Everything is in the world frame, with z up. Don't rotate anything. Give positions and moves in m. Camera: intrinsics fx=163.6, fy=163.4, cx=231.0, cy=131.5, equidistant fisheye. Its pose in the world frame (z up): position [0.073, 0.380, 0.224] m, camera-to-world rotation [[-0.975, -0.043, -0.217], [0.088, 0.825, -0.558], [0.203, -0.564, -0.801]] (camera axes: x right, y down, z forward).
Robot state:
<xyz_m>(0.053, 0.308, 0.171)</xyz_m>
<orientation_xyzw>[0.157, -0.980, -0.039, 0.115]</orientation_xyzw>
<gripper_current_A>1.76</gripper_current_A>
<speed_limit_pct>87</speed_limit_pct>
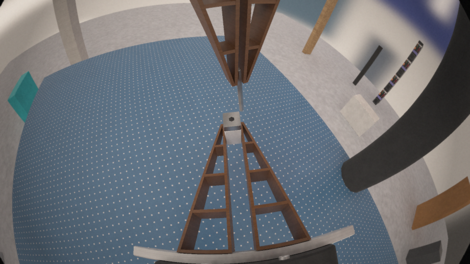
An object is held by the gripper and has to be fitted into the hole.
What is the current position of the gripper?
(0.053, 0.308, 0.171)
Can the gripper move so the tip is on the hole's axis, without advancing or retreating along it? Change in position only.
(0.007, 0.006, -0.002)
